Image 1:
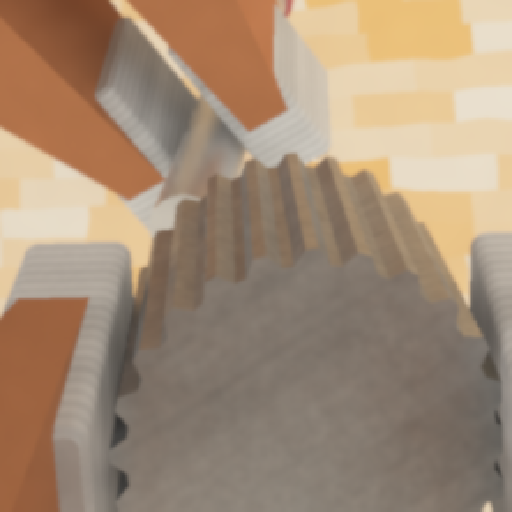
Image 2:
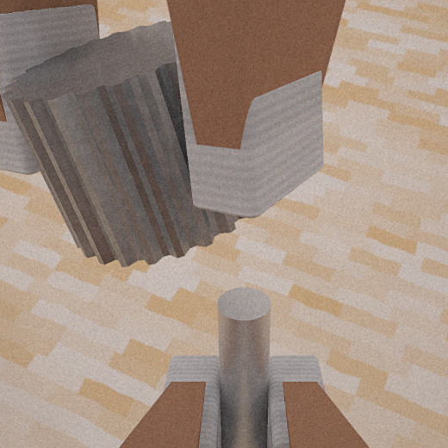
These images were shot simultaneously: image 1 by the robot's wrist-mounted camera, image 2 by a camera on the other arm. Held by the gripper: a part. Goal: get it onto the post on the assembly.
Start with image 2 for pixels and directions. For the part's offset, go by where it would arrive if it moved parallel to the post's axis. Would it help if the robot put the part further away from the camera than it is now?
No
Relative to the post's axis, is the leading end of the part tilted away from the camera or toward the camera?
Away
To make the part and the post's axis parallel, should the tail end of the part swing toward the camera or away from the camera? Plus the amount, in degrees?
Away, 3°
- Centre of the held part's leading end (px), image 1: (292, 307)
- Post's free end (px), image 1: (186, 229)
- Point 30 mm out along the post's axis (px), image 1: (119, 426)
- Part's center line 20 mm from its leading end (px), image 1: (309, 420)
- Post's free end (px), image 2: (244, 303)
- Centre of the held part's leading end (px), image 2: (170, 203)
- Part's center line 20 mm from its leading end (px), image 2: (125, 80)
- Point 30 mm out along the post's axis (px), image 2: (244, 116)
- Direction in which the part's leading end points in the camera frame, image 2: [0.24, 0.84, 0.48]
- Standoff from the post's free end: 14.0 mm
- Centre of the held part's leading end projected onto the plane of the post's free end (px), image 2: (175, 278)
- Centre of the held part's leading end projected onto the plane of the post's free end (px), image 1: (304, 227)
